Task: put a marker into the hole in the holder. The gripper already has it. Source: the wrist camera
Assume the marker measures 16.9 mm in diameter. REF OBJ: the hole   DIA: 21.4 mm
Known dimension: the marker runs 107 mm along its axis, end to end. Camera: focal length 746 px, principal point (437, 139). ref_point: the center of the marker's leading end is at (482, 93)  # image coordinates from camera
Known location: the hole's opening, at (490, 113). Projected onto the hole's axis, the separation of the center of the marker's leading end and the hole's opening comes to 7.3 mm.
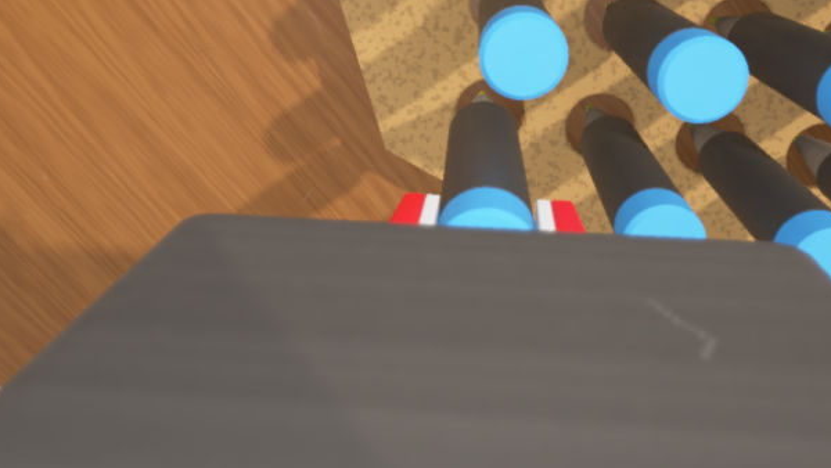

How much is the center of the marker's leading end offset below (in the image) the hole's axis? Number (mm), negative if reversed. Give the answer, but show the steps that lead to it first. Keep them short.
Leading end at (482, 93), hole at (490, 113)
Gap along the axis ≈ 7.3 mm
Pushed straight in, it lands at (481, 87)
Its miss has a component of 25.2 px up in the image
Scale that way ≈ 3.16 px/mm
Offset = 25.2 / 3.16 = 8.0 mm
=> -8.0
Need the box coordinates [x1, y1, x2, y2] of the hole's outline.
[455, 79, 524, 146]
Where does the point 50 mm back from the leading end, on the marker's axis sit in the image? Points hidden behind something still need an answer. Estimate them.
(483, 146)
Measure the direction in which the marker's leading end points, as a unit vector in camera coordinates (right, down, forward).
[0.05, -0.30, 0.95]
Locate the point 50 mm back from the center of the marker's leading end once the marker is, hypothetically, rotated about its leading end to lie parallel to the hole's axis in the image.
(483, 146)
